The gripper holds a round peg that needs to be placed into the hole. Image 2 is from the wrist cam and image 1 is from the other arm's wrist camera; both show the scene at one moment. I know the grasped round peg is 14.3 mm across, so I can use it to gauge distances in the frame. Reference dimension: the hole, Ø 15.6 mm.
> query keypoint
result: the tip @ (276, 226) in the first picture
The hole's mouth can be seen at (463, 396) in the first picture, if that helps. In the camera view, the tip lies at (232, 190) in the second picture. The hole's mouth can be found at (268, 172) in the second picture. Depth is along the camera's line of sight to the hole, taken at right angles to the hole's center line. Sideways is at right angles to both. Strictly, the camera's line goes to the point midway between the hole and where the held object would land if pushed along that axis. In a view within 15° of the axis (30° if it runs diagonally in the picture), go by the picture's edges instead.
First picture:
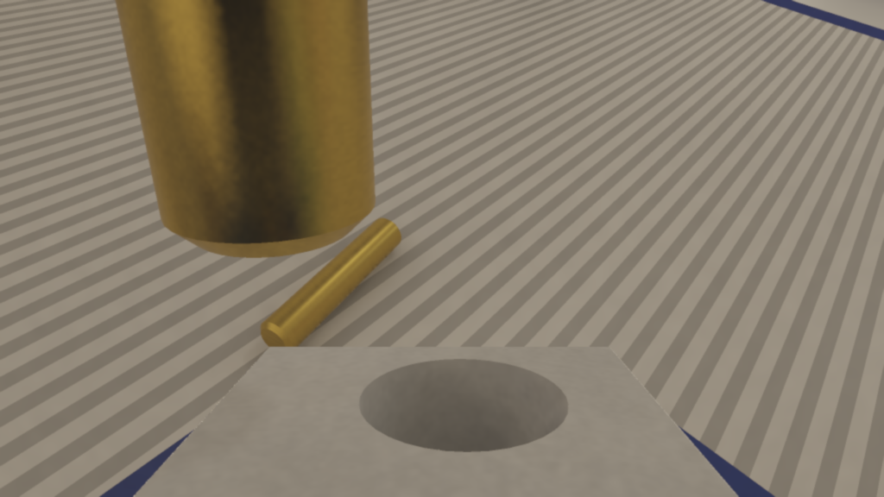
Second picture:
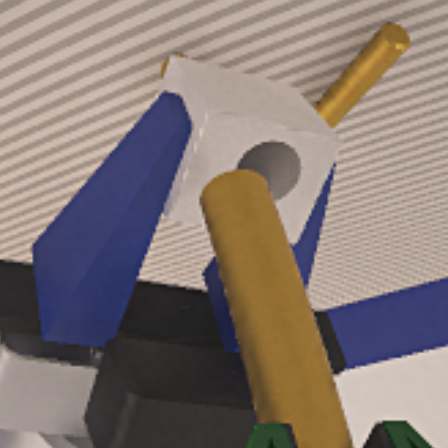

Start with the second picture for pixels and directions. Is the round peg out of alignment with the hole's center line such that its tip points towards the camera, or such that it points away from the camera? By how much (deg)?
towards, 9.0°

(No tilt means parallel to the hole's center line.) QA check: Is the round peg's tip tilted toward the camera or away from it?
The tip is tilted 9.0° toward the camera.

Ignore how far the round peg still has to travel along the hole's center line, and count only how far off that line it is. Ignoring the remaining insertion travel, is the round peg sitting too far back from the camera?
No.

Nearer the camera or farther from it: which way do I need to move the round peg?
Farther from it.

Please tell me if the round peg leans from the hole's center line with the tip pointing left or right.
right

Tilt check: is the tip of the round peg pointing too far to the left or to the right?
right
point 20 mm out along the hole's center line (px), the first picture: (464, 125)
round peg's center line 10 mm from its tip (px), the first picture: (258, 81)
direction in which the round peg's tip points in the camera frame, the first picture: [-0.01, 0.91, 0.40]
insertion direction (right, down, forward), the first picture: [0.00, 0.98, 0.18]
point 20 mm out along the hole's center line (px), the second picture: (301, 222)
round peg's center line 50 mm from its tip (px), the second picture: (296, 401)
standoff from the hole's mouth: 13.0 mm
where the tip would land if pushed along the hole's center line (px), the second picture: (213, 159)
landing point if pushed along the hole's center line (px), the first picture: (285, 395)
